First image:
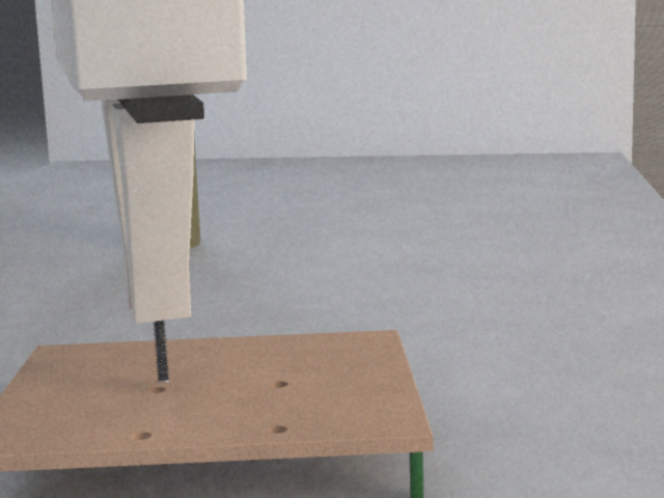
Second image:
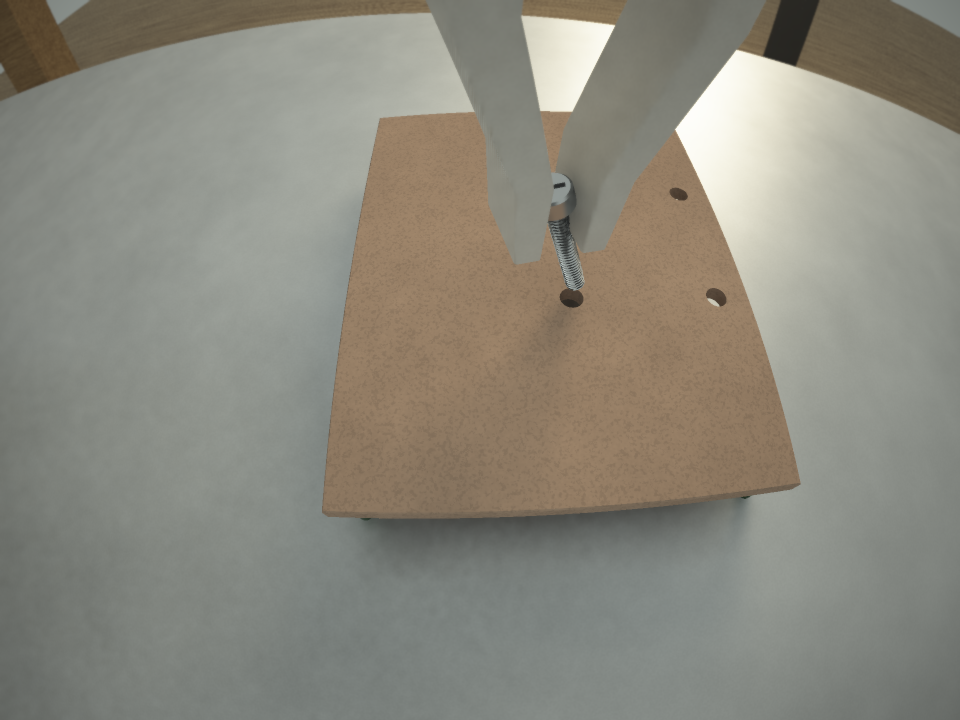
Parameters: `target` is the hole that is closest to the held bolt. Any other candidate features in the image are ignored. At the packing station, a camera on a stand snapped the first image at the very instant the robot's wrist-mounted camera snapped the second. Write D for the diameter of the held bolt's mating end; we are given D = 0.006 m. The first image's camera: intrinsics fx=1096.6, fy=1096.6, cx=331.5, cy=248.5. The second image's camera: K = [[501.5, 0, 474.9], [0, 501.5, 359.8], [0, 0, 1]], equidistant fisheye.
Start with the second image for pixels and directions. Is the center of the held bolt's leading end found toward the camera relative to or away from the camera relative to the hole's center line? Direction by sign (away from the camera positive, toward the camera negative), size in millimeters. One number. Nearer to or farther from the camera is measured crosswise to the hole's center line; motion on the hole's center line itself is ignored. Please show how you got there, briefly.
The second image: tip at (575, 282), hole at (571, 297)
The first image: tip at (163, 381), hole at (157, 389)
Let g be the gap along the axis, d the offset away from the second image's camera, and s the offset to the right in the second image
s ≈ 0.1 mm
In the second image it looks 4.6 mm out along the axis: 0.61 g + 0.8 d = 4.6
In the first image it looks 2.9 mm out along the axis: 0.95 g - 0.14 d - 0.3 s = 2.9
Solving: g = 3.5 mm, d = 3.1 mm
Answer: 3.1

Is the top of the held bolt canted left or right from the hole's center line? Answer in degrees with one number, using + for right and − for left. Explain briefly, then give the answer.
Tip at (575, 282)
30 mm back along its center line: (557, 218)
If it were straight, that would be at (590, 211)
The difference has a component of 29.9 px left
At about 3.95 px/mm, that's 29.9 / 3.95 = 7.6 mm
Its top leans asin(7.6 / 30) = 15° that way, so its tip points right
Answer: -15

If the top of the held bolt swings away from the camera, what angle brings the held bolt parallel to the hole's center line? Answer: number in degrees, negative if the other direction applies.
8
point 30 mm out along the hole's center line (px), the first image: (152, 317)
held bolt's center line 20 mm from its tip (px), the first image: (159, 331)
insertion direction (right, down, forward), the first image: [0.03, 0.98, 0.21]
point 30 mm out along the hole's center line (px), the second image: (586, 228)
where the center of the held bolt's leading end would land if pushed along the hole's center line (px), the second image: (573, 290)
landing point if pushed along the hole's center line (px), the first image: (164, 390)

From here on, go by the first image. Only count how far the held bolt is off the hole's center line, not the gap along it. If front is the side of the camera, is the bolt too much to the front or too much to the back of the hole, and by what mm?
Too much to the front, 1.4 mm.
